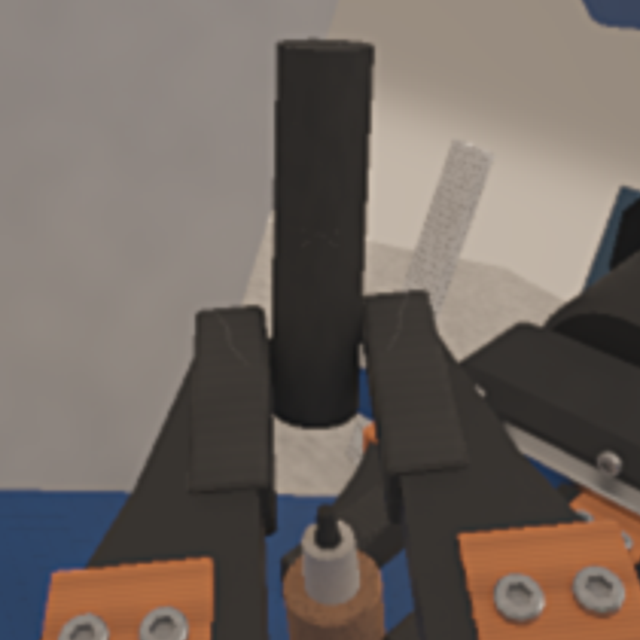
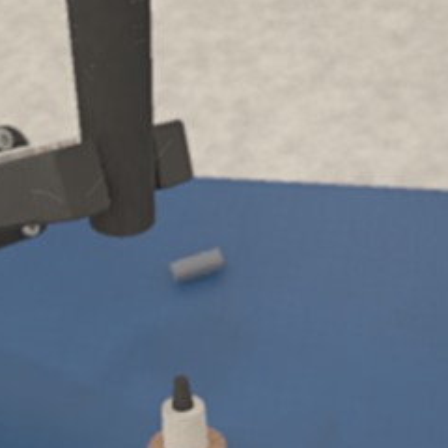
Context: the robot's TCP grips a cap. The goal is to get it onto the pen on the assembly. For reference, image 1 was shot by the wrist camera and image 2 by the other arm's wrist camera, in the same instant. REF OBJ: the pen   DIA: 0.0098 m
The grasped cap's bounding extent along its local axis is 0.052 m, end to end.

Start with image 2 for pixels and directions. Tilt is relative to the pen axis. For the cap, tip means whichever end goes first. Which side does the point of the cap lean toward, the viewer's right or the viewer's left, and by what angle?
The viewer's left, 4°
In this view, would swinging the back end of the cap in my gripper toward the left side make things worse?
No
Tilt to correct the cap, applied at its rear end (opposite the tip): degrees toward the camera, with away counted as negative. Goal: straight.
-13°
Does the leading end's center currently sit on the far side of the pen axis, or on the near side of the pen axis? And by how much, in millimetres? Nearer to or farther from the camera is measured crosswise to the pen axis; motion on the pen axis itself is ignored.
8 mm to the far side
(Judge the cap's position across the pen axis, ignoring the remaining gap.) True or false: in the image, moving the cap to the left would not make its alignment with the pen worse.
False
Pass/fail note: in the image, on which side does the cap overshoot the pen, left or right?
Left
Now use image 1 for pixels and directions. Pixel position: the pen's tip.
(325, 510)
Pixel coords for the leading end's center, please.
(313, 409)
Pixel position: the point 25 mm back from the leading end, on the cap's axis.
(319, 241)
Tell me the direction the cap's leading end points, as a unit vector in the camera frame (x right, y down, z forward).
[-0.03, 0.97, 0.25]
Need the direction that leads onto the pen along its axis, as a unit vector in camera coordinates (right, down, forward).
[0.08, 0.89, 0.44]
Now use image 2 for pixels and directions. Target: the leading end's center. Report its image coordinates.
(122, 221)
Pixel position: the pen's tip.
(180, 378)
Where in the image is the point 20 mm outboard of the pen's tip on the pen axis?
(173, 287)
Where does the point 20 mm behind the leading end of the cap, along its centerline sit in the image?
(115, 110)
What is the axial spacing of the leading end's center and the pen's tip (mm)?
31
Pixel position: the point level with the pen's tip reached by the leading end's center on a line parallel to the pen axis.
(139, 364)
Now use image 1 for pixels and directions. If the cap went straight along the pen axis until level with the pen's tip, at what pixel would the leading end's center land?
(329, 566)
